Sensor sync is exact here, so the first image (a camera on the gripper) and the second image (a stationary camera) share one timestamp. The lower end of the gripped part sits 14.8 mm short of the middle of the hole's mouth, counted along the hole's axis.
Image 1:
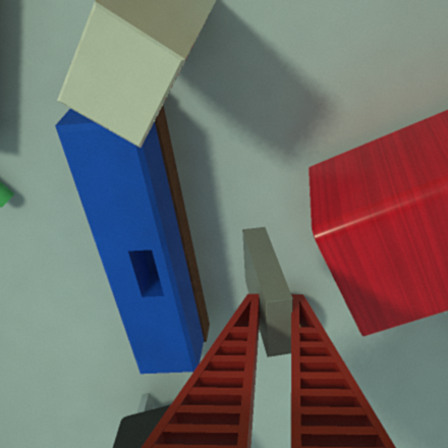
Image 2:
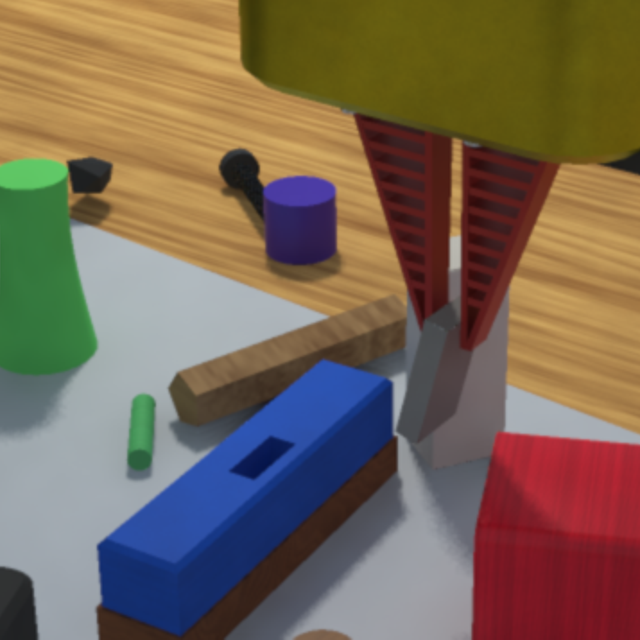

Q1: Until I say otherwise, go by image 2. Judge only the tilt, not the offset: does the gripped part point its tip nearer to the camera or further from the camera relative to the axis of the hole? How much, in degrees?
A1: Further, 7°

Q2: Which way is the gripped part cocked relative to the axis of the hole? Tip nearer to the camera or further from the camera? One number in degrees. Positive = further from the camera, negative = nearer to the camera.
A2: +7

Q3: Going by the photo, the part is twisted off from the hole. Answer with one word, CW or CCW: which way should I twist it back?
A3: CCW

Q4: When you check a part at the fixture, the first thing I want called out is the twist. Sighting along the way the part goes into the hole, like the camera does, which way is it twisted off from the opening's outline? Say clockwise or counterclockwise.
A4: clockwise

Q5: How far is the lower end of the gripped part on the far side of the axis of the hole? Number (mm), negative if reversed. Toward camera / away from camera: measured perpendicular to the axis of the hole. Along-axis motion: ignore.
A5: -8.0

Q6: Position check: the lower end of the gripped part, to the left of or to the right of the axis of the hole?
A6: Right

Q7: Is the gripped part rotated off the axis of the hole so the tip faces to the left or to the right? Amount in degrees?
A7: Left, 11°
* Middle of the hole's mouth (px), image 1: (146, 274)
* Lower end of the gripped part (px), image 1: (254, 254)
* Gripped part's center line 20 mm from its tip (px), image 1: (267, 292)
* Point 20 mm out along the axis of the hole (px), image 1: (134, 310)
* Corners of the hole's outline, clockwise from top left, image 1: (127, 251), (151, 249), (164, 296), (141, 297)
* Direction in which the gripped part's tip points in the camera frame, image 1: [-0.20, -0.60, 0.77]
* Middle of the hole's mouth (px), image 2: (262, 457)
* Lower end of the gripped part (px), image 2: (425, 423)
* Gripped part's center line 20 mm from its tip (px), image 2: (442, 362)
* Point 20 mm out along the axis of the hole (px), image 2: (260, 393)
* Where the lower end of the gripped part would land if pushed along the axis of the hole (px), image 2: (424, 471)
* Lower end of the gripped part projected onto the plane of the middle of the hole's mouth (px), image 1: (257, 229)
